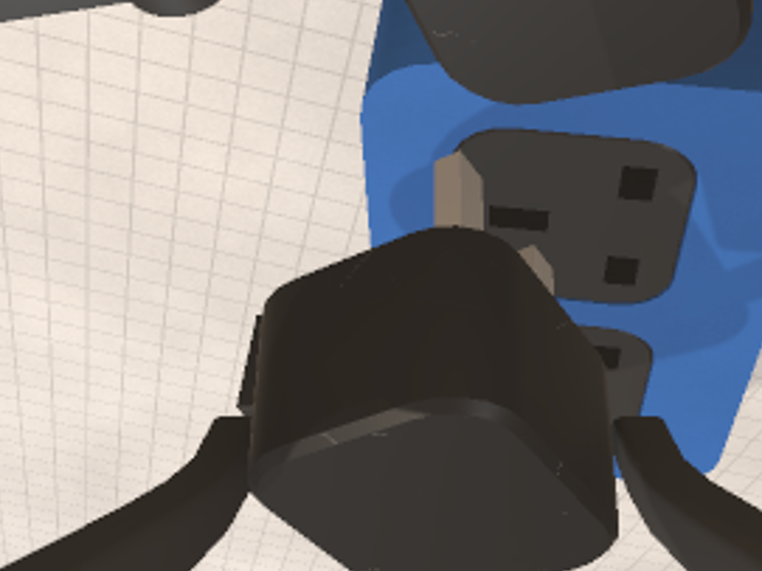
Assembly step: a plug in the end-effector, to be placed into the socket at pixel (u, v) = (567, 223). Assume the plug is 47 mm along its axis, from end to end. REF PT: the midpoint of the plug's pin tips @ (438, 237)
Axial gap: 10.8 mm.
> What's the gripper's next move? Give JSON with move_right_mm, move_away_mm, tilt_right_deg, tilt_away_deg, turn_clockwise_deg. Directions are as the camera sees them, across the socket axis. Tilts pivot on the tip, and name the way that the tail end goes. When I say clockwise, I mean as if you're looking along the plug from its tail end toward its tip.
{"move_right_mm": 18.8, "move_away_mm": 7.2, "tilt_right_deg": -7, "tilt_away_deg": 5, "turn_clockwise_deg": 30}

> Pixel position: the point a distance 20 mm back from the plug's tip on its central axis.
(438, 347)

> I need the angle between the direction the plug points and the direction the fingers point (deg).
39

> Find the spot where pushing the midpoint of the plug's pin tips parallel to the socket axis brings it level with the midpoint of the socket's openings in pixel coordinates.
(447, 179)

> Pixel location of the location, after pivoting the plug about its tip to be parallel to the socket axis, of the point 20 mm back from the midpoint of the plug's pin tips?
(420, 353)
